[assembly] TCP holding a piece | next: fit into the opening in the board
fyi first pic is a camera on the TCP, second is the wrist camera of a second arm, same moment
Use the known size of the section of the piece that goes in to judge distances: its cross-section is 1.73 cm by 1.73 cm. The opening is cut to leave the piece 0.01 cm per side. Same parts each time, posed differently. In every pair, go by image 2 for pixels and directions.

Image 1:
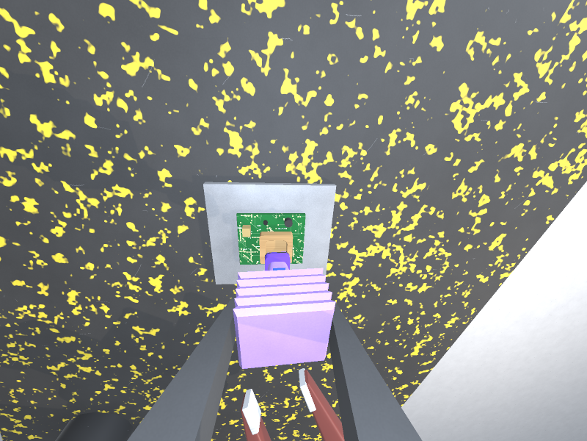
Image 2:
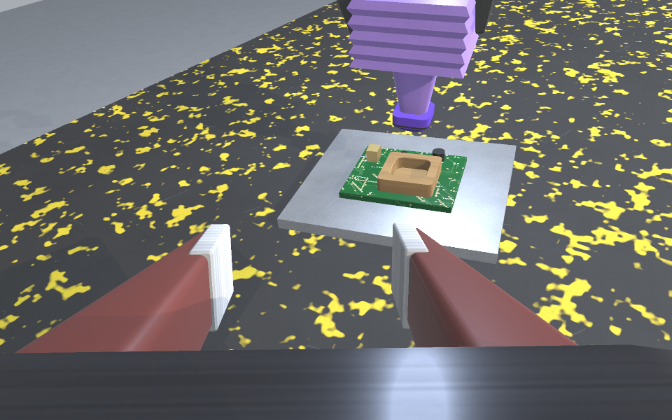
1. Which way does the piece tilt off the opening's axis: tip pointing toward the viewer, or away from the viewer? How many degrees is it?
away, 4°

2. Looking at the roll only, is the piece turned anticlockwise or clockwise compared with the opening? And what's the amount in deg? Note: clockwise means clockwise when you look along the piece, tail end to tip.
0°

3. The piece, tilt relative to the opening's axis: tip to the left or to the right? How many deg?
left, 2°
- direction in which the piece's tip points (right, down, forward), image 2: [0.06, 0.76, 0.65]

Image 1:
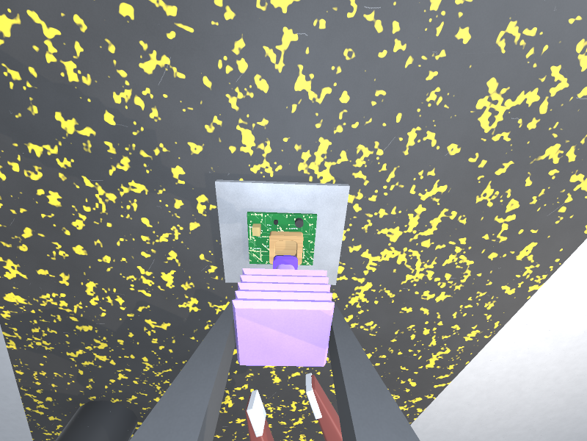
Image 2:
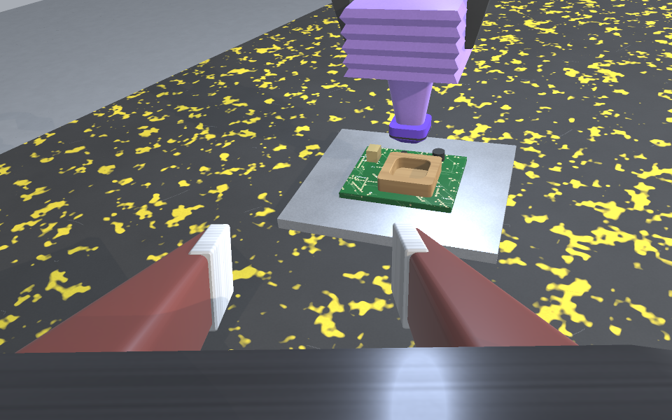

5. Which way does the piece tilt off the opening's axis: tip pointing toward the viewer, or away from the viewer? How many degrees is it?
0°

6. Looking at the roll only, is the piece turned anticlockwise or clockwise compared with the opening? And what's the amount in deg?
0°

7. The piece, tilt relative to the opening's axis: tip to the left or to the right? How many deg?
0°
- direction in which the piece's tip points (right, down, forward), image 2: [0.08, 0.81, 0.58]
